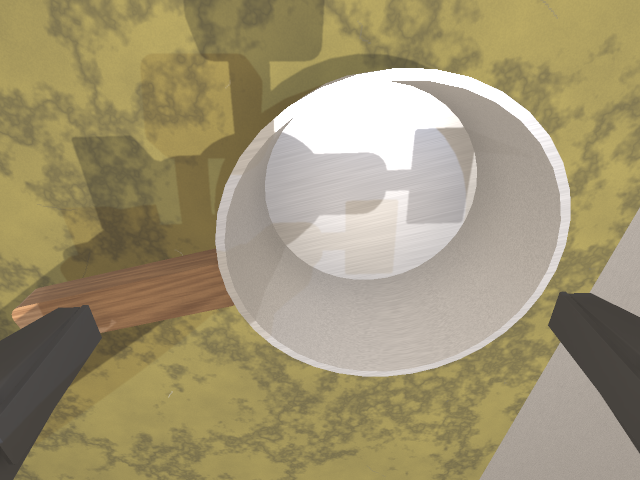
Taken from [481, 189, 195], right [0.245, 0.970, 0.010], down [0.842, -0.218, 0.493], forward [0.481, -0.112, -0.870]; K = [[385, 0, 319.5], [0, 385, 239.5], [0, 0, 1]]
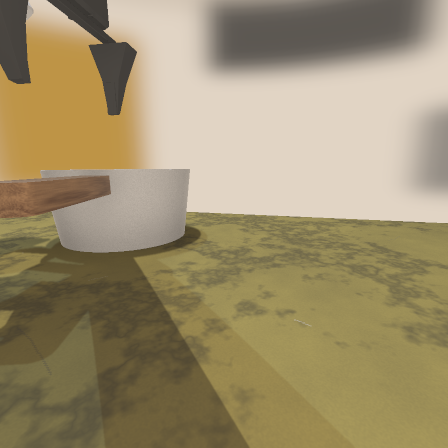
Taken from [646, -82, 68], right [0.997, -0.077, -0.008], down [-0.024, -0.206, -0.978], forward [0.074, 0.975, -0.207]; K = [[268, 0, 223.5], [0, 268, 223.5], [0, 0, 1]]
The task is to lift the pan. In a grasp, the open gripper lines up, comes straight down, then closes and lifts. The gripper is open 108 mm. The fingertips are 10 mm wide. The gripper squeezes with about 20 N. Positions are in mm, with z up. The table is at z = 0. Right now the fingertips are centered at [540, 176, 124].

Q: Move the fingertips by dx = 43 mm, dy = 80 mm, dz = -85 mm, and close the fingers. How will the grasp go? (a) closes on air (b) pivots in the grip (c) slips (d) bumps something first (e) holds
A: e
